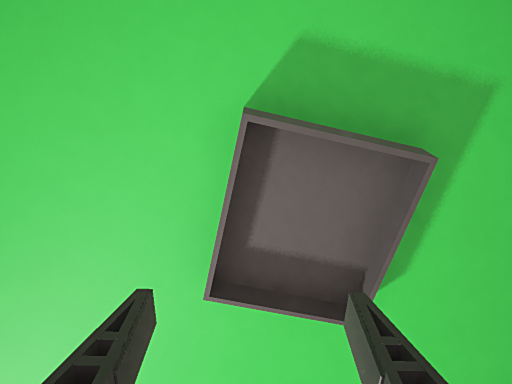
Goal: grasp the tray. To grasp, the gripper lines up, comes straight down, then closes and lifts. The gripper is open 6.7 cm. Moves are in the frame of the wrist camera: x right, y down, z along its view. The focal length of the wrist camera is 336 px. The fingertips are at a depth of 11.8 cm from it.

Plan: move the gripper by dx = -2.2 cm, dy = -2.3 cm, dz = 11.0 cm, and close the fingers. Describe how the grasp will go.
It's held firmly, and lifts cleanly.

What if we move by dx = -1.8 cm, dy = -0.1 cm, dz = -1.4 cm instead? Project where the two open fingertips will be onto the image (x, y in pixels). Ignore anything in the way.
[82, 319] and [299, 323]
